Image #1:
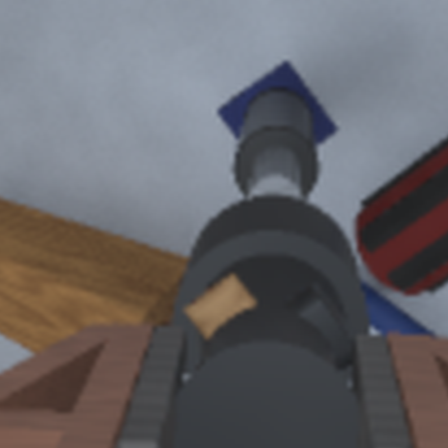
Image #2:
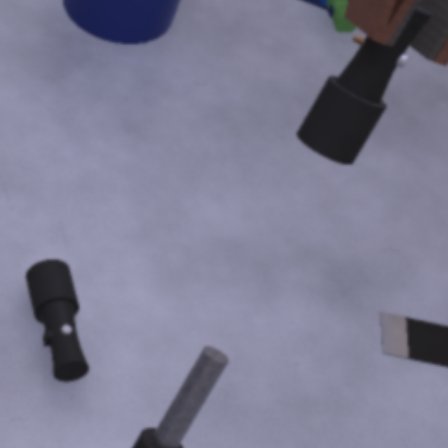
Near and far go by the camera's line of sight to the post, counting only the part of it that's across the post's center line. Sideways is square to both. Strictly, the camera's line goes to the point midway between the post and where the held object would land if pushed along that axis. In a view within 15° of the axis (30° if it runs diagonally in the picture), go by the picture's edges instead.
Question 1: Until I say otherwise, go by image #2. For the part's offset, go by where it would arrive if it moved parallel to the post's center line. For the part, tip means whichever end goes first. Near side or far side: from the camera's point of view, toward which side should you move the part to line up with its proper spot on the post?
Near side
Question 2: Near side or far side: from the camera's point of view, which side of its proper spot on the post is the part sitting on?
Far side
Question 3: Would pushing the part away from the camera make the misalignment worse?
Yes
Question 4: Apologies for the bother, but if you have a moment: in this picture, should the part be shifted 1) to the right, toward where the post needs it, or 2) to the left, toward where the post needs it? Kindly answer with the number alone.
1
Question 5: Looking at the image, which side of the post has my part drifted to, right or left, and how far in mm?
Left, 3 mm
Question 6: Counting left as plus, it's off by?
3 mm
